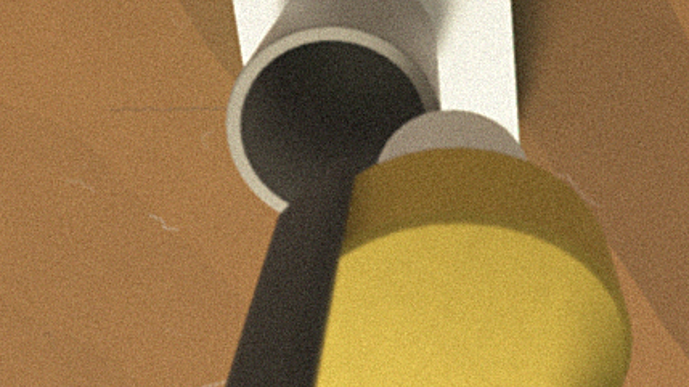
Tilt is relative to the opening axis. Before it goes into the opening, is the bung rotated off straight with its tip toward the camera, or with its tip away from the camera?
It's rotated with its tip toward the camera.
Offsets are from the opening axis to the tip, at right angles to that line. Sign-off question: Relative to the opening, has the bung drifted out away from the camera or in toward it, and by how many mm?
Out away from the camera, 6.3 mm
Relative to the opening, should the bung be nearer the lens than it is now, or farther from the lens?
Nearer
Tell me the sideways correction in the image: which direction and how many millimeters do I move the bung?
Left, 19.9 mm
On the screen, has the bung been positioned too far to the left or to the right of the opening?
It has been positioned too far to the right.
